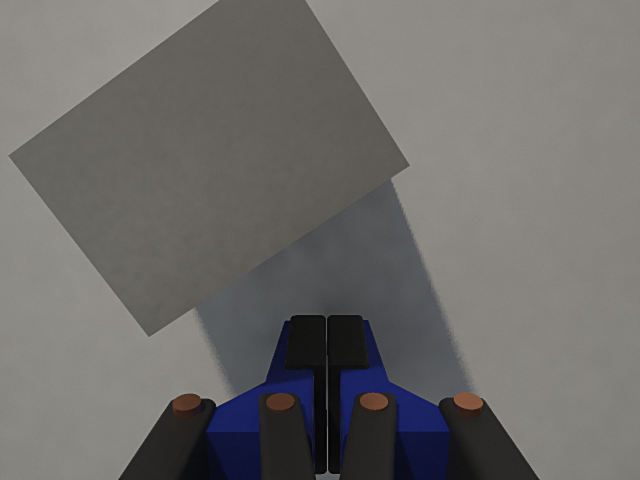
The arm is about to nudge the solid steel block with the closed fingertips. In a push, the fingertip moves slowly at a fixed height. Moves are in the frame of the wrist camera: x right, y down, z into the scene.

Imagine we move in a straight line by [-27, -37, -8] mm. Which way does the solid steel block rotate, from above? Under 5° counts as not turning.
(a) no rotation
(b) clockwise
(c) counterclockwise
b
